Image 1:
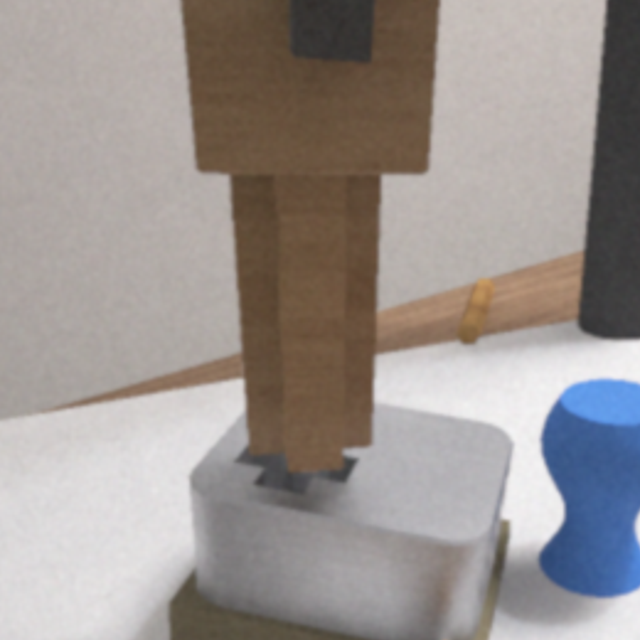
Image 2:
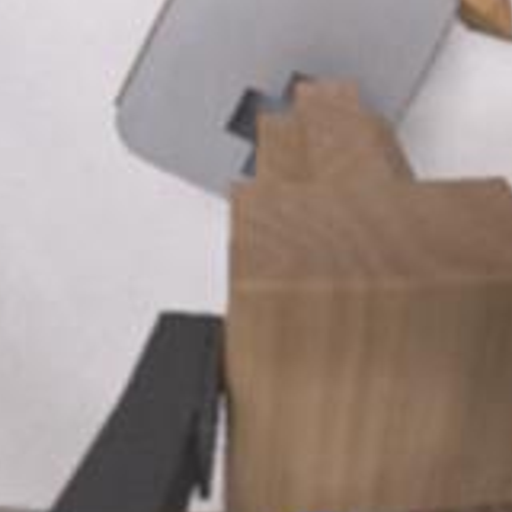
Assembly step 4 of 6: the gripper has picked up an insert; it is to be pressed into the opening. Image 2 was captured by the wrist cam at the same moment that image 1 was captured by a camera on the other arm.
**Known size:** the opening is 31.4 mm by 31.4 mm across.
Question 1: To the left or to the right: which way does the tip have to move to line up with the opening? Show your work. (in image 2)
Tip at (320, 139), opening at (290, 134)
Gap along the axis ≈ 10.4 mm
Pushed straight in, it lands at (318, 126)
Its miss has a component of 28.8 px to the right
Scale that way ≈ 3.92 px/mm
Offset = 28.8 / 3.92 = 7.3 mm
Answer: left
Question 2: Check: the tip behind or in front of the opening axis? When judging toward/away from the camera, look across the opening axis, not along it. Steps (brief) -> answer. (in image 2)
Image 2: tip at (320, 139), opening at (290, 134)
Image 1: tip at (308, 439), opening at (297, 460)
Let g be the gap along the axis, d the offset away from image 2's camera, and s the offset to the right in image 2
s ≈ 7.3 mm
In image 2 it looks 1.8 mm out along the axis: 0.33 g + 0.94 d - 0.05 s = 1.8
In image 1 it looks 5.3 mm out along the axis: 0.86 g - 0.12 d - 0.5 s = 5.3
Solving: g = 10.2 mm, d = -1.3 mm
Answer: in front
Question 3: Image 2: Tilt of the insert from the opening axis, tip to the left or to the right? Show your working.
Tip at (320, 139)
50 mm back along its center line: (344, 234)
If it were straight, that would be at (332, 226)
The difference has a component of 11.2 px to the right
At about 5.34 px/mm, that's 11.2 / 5.34 = 2.1 mm
Its tail end leans asin(2.1 / 50) = 2° that way, so its tip points to the left
Answer: left
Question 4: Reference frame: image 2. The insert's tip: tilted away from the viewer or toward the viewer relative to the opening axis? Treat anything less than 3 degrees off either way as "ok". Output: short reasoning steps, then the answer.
If it were straight, the insert would be seen about 20° from end-on
It's seen about 22° from end-on
Its tail end leans 22 - 20 = 2° away from the viewer, so its tip points toward the viewer
Answer: ok
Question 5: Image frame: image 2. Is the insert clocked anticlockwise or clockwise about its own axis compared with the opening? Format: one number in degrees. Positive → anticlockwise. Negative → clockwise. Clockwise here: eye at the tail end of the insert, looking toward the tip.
+25
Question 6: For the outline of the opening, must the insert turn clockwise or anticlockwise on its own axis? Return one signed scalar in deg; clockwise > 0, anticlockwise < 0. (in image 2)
+25
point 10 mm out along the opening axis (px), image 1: (297, 428)
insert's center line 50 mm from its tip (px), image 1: (305, 251)
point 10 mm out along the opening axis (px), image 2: (291, 147)
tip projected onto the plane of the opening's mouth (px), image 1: (308, 473)
